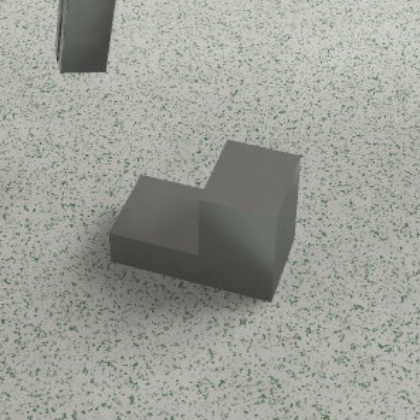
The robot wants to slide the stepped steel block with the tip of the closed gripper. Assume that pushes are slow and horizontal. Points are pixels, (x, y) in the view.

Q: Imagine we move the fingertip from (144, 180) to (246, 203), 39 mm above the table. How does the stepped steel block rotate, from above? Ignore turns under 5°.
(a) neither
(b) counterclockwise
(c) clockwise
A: b
